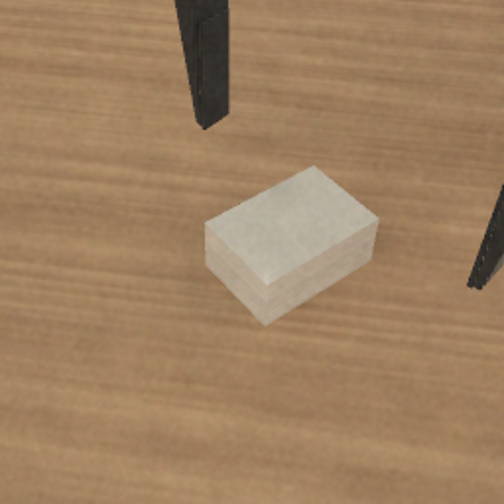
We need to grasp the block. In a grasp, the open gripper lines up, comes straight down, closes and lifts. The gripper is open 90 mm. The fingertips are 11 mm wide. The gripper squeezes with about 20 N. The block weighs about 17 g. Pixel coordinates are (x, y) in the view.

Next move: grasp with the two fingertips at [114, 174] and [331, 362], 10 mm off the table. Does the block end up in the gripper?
No
